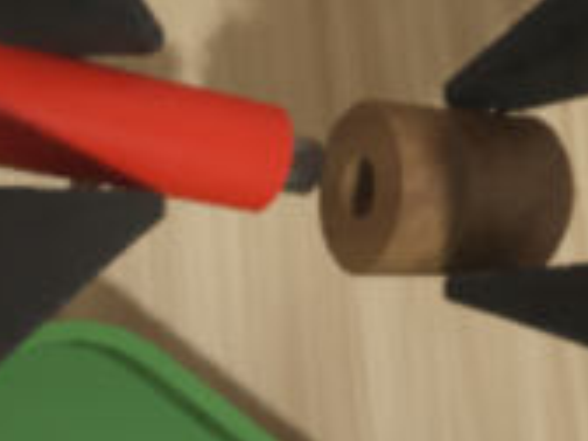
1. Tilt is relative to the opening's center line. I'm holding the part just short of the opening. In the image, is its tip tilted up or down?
Down
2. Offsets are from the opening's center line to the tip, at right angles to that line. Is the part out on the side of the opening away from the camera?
Yes
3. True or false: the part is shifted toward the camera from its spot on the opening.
False
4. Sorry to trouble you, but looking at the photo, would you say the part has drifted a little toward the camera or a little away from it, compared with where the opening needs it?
away
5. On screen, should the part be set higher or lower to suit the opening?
lower
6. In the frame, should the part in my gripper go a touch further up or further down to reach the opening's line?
down
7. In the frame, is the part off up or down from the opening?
up
